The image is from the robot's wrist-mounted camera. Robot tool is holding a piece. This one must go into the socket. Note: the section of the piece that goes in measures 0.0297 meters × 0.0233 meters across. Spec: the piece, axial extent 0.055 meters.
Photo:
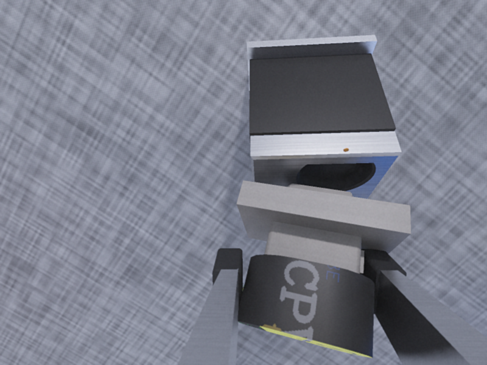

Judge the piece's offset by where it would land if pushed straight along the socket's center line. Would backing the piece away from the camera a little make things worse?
Yes
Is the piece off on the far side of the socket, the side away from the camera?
Yes
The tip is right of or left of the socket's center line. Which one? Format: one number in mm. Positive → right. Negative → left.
-7.8
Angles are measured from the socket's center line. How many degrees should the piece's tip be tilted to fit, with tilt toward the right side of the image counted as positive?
-13°
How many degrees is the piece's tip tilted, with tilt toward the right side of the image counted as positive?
13°
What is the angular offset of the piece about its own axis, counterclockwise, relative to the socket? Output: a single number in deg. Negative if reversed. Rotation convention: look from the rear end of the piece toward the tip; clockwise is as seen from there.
4
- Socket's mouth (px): (334, 176)
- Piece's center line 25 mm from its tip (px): (310, 253)
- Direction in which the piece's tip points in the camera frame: [0.24, -0.86, 0.45]
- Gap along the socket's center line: 6.2 mm
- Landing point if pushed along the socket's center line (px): (316, 184)
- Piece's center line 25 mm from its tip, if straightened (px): (326, 254)
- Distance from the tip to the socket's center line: 9.1 mm
